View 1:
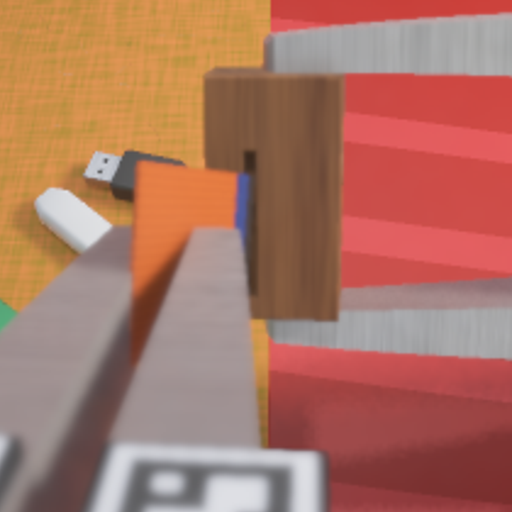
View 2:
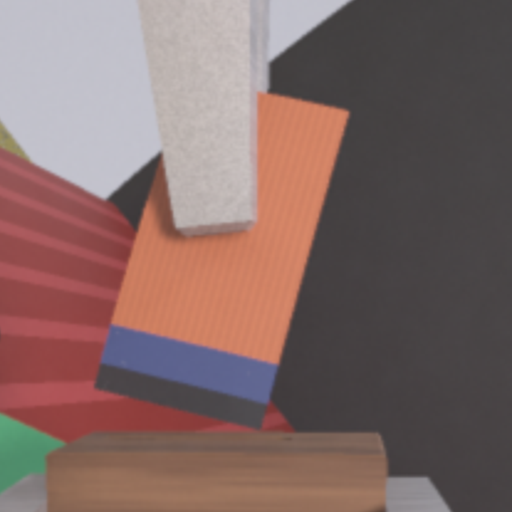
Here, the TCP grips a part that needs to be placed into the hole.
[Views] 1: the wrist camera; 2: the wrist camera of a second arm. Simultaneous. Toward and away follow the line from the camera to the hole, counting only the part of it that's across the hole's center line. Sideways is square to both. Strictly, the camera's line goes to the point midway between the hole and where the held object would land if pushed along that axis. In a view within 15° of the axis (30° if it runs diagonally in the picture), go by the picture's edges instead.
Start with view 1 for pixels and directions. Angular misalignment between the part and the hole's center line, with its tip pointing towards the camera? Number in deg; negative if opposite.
-9
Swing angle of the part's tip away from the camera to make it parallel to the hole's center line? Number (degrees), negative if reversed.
-9
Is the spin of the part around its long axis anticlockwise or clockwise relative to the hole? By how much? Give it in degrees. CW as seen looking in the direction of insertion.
2 deg clockwise
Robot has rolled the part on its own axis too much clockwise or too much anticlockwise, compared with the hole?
clockwise
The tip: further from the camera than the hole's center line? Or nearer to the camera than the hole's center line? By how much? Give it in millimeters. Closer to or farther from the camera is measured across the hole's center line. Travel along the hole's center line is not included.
2.9 mm further
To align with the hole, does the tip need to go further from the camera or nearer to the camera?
Nearer
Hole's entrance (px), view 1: [249, 225]
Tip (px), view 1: [247, 249]
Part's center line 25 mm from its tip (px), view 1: [200, 255]
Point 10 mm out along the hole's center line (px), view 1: [242, 241]
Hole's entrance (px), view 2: [197, 437]
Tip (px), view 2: [175, 409]
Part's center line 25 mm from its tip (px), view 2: [220, 248]
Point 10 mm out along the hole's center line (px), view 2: [196, 369]
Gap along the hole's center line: 4.2 mm
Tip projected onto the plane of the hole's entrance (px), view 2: [176, 437]
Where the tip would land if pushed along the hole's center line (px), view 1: [249, 242]
